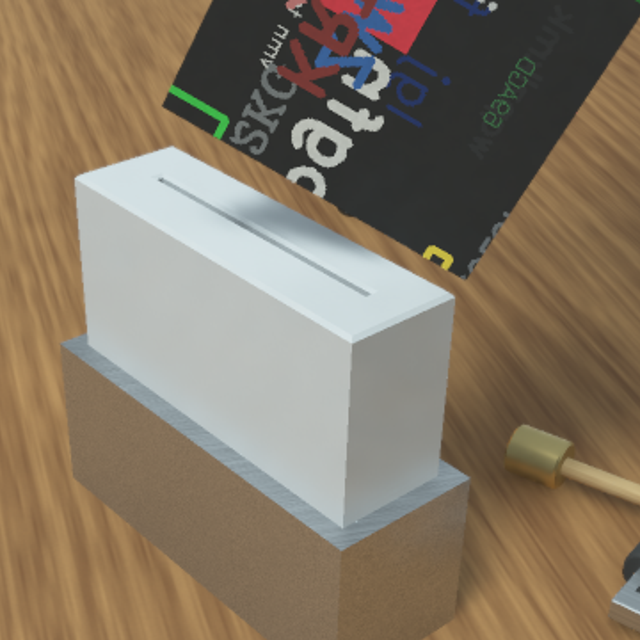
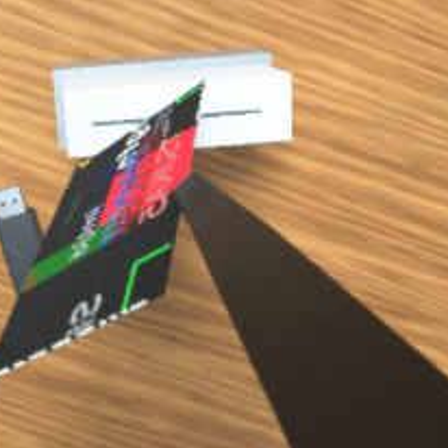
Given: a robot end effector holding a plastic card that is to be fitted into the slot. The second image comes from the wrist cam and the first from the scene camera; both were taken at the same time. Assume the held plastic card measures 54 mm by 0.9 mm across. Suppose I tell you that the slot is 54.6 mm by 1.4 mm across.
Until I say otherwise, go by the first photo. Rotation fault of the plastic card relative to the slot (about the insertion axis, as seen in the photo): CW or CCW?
CCW
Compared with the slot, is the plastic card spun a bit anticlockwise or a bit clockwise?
anticlockwise
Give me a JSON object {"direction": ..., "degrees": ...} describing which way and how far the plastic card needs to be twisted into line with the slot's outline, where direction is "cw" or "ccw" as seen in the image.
{"direction": "cw", "degrees": 38}
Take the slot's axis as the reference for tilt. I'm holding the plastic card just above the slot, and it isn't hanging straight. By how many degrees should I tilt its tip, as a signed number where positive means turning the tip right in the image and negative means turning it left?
26°
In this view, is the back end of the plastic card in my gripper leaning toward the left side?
No
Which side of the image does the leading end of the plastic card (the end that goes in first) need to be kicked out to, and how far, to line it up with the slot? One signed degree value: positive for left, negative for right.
-26°
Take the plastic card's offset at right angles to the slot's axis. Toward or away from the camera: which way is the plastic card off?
Toward the camera
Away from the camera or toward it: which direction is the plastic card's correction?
Away from the camera.
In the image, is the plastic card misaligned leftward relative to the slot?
No
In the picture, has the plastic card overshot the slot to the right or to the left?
It has overshot to the right.
